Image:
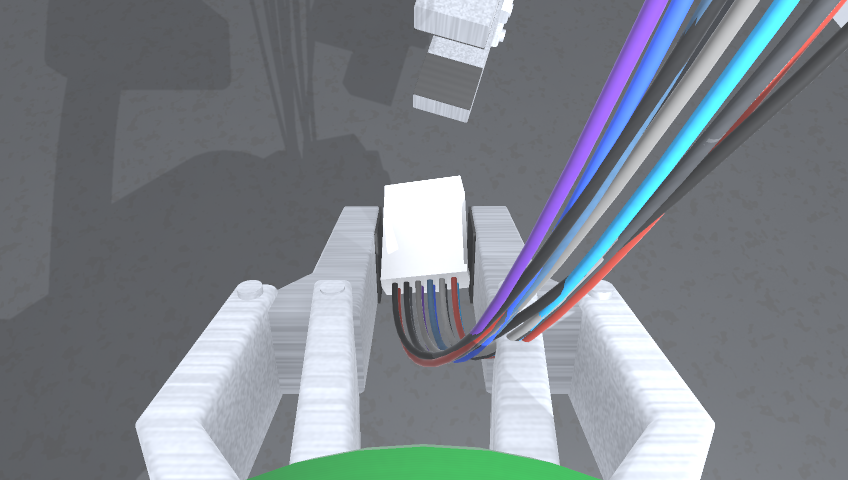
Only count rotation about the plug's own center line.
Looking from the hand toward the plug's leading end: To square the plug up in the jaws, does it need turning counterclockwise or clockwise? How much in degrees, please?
12.1 degrees clockwise
